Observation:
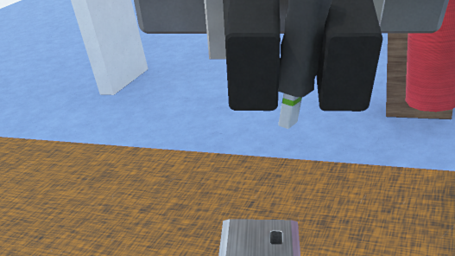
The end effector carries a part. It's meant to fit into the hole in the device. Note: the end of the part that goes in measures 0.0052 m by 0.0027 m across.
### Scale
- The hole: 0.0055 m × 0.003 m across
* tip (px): [287, 123]
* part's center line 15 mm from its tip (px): [299, 57]
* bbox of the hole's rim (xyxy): [270, 230, 282, 244]
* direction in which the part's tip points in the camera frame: [-0.12, 0.83, 0.54]
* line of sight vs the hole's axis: 52 degrees
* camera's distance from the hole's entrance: 12.9 cm
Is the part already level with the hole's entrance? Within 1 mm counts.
no
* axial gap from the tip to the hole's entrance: 0.030 m
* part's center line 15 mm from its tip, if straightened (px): [290, 57]
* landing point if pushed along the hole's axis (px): [283, 232]
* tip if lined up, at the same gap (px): [279, 128]
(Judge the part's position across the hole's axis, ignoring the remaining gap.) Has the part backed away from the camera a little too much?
Yes
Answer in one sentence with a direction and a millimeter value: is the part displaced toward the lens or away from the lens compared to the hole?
It is displaced 2 mm away from the lens.
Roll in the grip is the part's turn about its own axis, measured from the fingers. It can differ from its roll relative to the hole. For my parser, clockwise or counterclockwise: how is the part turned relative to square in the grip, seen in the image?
clockwise
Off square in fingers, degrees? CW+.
+27°
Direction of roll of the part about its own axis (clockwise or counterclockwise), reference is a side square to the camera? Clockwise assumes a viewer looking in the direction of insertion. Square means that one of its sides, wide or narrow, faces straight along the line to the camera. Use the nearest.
clockwise
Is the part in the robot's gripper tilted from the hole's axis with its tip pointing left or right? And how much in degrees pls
7 degrees left
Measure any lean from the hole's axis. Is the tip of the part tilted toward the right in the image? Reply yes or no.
no
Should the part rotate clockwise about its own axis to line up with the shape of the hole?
no
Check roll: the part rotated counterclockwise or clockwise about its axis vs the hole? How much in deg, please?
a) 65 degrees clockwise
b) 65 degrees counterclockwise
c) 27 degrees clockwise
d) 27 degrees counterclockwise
c
